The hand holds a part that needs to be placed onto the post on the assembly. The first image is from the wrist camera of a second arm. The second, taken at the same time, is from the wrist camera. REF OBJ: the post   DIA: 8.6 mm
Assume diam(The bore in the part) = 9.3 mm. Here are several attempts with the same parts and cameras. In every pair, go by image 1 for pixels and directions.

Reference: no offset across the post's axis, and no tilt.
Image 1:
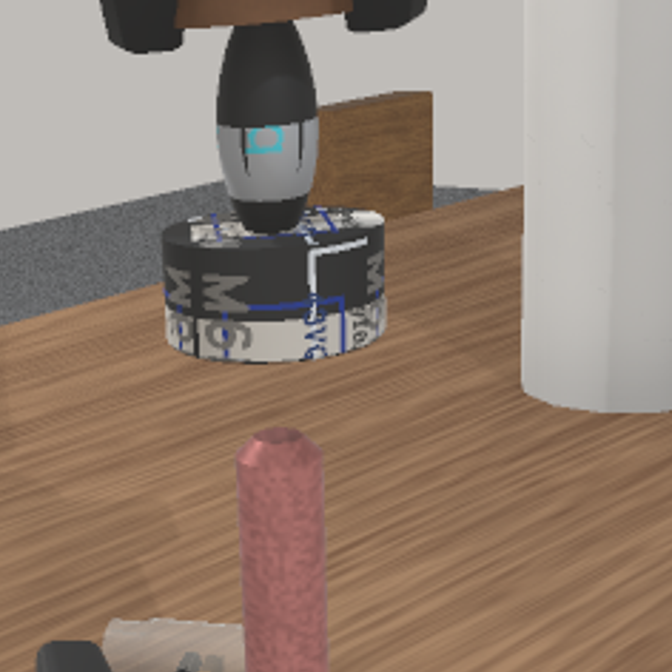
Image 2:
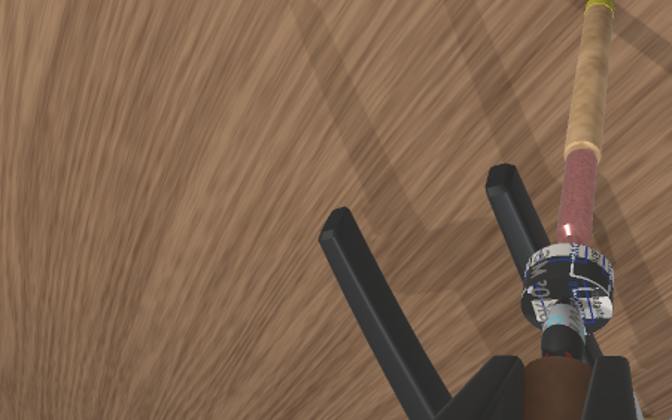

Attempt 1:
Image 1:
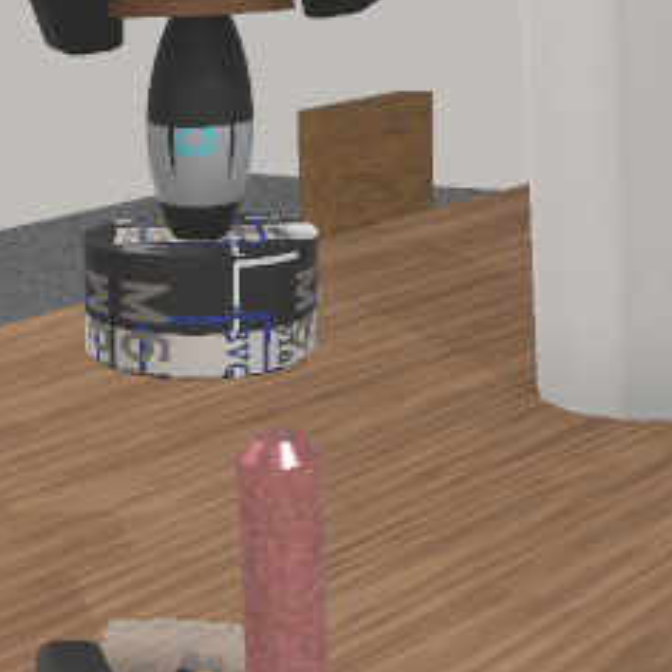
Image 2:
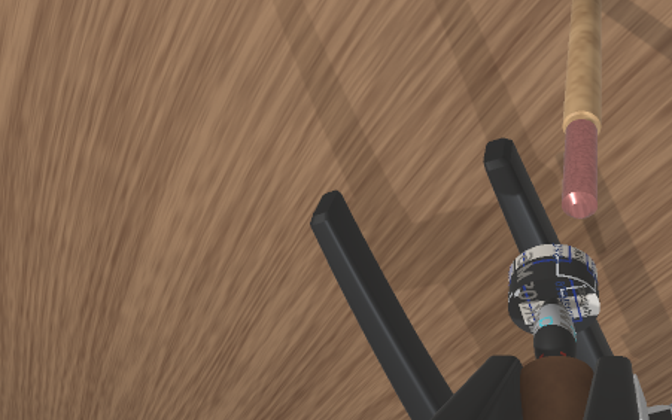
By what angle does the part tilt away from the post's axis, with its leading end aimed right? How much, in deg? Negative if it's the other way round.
-3

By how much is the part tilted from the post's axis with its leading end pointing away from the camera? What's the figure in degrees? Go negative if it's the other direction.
0

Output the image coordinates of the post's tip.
(278, 435)

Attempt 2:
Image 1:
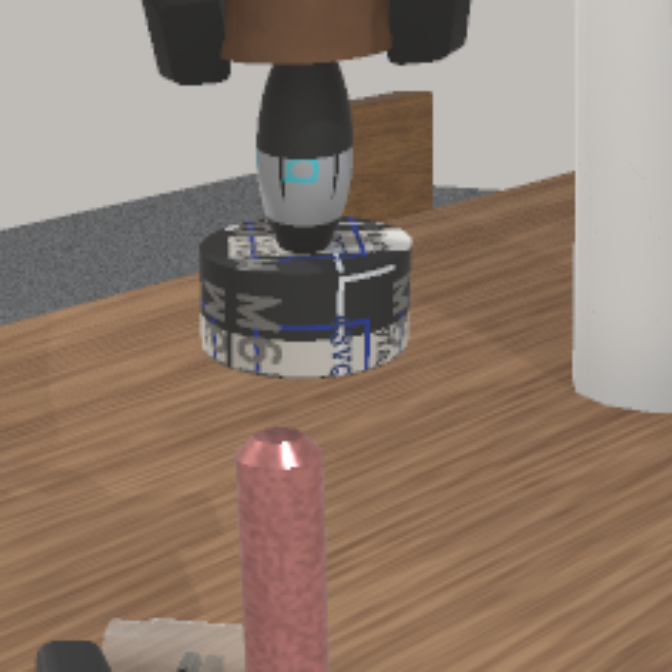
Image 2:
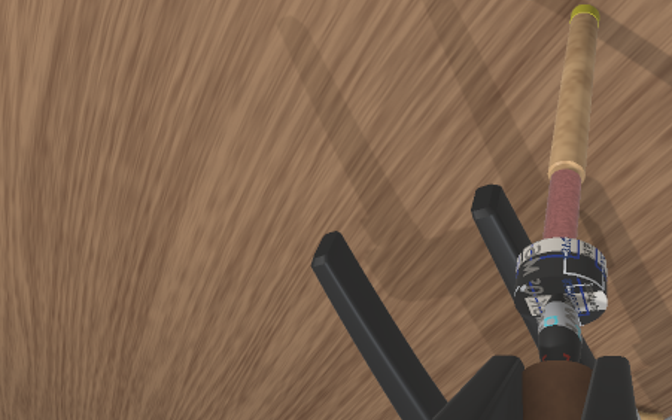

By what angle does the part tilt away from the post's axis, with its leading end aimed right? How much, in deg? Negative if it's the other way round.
-2

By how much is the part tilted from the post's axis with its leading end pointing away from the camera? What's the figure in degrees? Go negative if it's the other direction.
5

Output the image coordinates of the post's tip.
(278, 435)

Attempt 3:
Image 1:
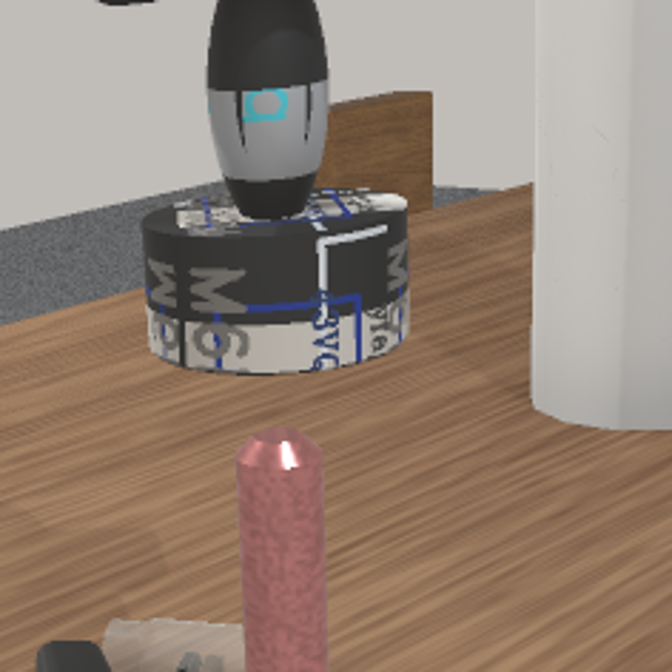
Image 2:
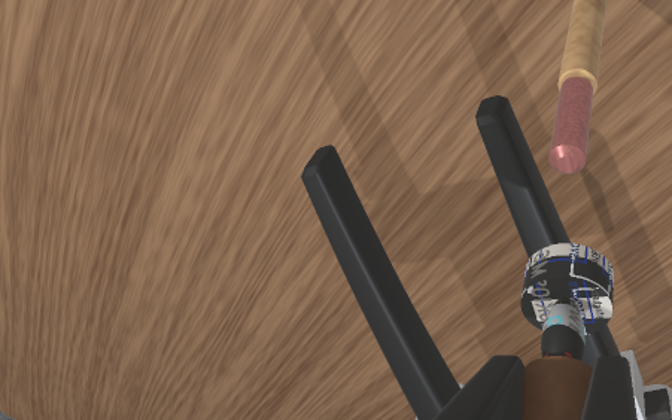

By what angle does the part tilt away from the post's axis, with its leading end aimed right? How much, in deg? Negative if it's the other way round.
0

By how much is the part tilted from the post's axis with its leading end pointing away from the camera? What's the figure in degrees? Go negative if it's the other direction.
0

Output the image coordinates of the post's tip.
(278, 435)

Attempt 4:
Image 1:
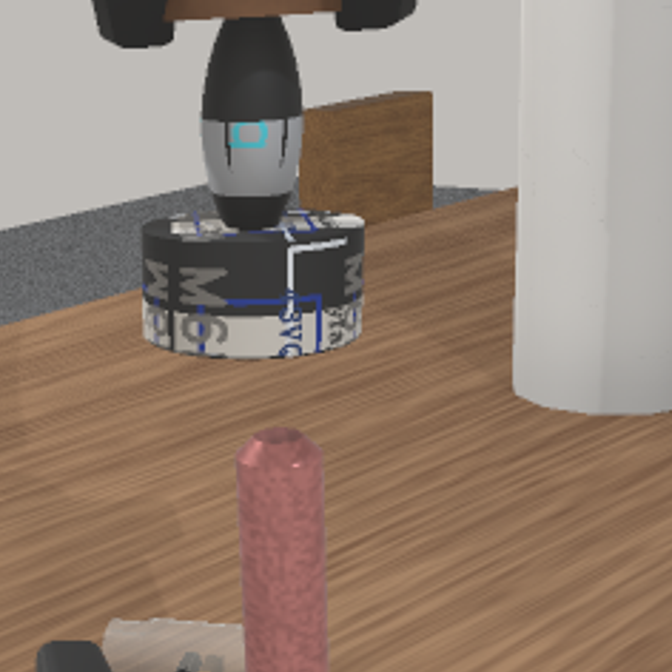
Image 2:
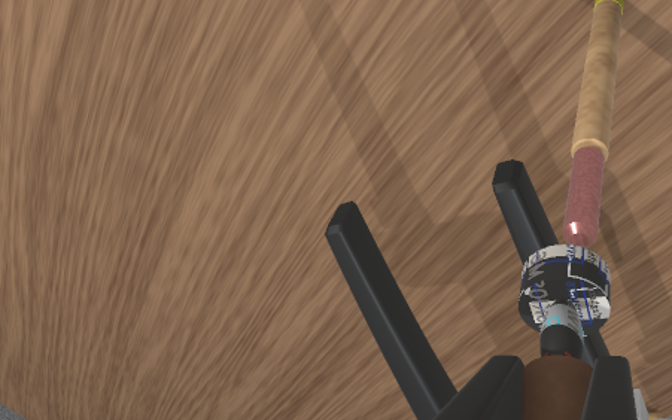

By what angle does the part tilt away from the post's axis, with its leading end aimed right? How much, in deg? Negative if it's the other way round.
-3

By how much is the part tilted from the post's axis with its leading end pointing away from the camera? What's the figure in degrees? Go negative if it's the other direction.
-2

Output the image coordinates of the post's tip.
(278, 435)
